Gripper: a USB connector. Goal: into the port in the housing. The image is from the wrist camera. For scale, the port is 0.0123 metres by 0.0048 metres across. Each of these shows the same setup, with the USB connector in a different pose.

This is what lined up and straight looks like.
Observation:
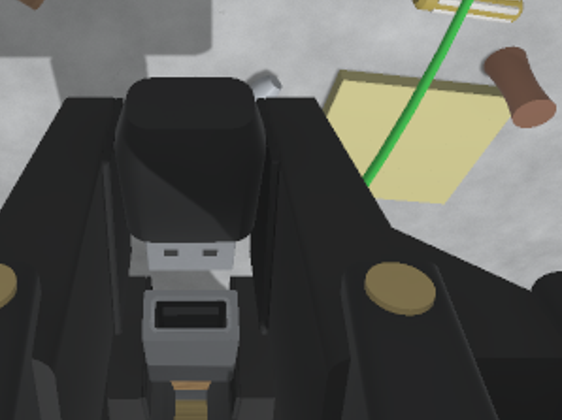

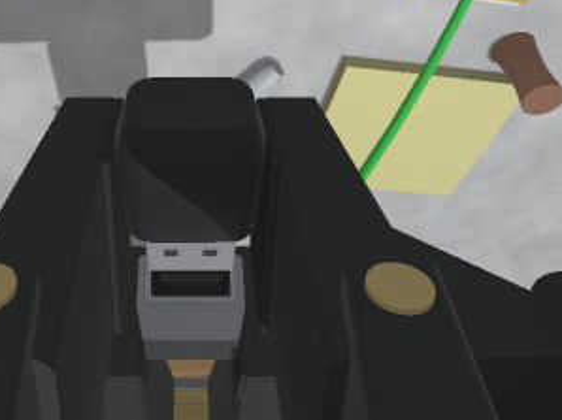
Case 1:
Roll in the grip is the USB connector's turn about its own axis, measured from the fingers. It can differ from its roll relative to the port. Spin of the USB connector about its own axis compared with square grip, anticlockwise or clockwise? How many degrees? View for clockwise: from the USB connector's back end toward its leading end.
0°
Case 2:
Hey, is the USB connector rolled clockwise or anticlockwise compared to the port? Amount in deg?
0°
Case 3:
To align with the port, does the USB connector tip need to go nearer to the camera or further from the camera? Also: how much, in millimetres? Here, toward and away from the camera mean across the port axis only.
0 mm
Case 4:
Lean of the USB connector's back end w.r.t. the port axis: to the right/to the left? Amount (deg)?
0°
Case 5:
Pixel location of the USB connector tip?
(190, 256)
